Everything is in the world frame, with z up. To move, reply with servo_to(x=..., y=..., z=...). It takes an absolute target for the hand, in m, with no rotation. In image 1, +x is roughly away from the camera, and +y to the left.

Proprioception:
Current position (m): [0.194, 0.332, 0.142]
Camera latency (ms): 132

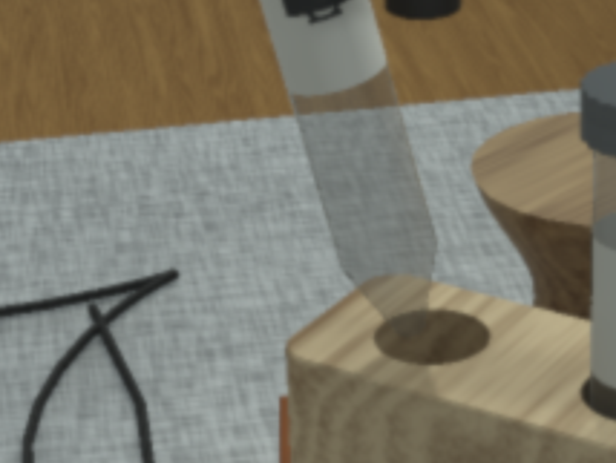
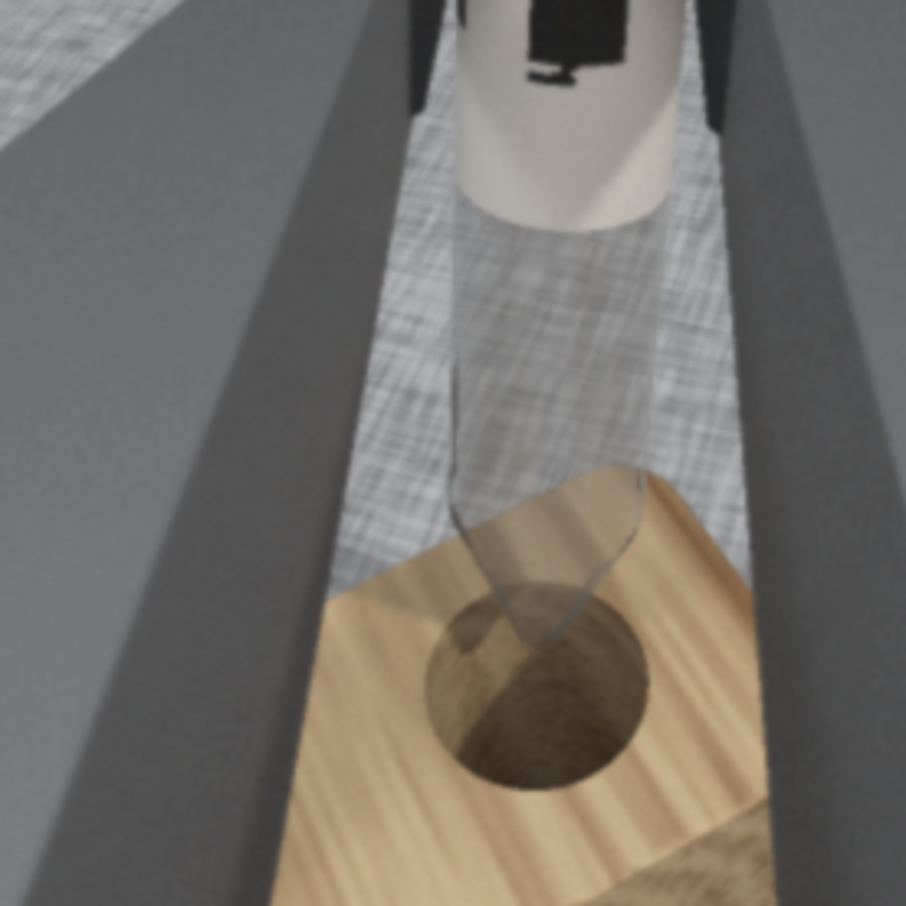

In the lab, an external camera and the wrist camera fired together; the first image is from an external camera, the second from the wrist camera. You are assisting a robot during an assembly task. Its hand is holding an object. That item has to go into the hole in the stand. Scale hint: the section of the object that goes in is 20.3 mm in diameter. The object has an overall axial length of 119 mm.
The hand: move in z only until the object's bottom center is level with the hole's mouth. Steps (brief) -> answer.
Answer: Now at [0.194, 0.332, 0.142]
Move by [0.000, 0.000, -0.002]
x: 0.194 + 0.000 = 0.194
y: 0.332 + 0.000 = 0.332
z: 0.142 - 0.002 = 0.140
Answer: servo_to(x=0.194, y=0.332, z=0.140)
